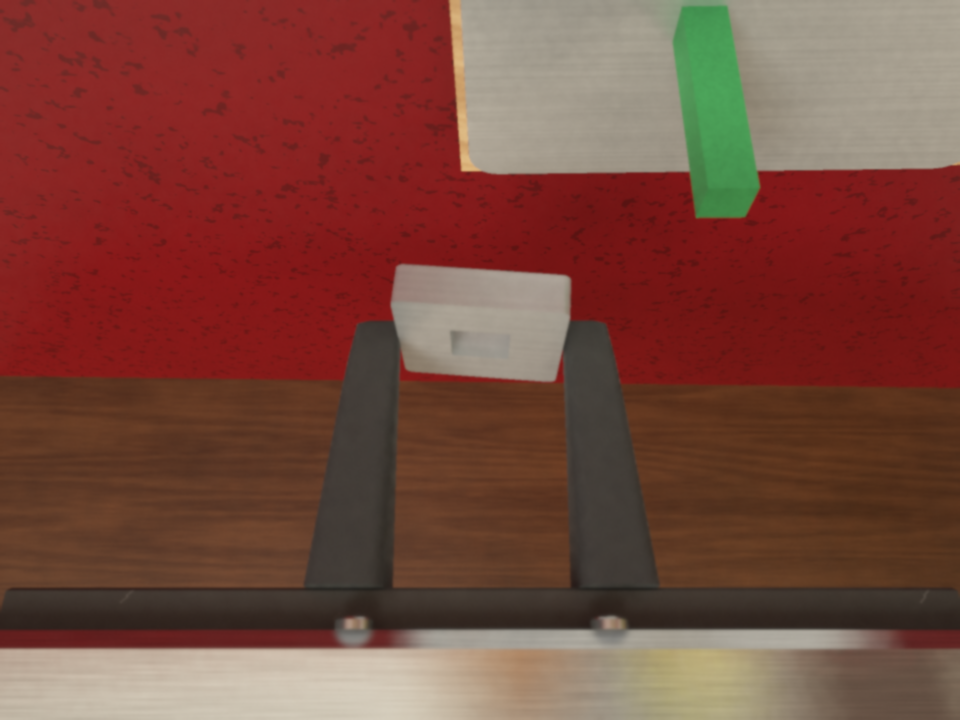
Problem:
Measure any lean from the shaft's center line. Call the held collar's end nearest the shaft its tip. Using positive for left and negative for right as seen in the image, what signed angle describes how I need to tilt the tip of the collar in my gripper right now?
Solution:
5°

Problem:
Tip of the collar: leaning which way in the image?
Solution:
Right

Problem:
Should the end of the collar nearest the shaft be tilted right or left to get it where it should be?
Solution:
left

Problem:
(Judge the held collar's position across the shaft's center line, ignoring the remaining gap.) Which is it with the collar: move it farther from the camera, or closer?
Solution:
Move it closer to the camera, 18 mm.

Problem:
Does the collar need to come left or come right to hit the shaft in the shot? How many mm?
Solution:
Right, 39 mm

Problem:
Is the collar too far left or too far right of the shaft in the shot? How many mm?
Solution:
Left, 39 mm

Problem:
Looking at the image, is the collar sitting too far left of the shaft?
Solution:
Yes
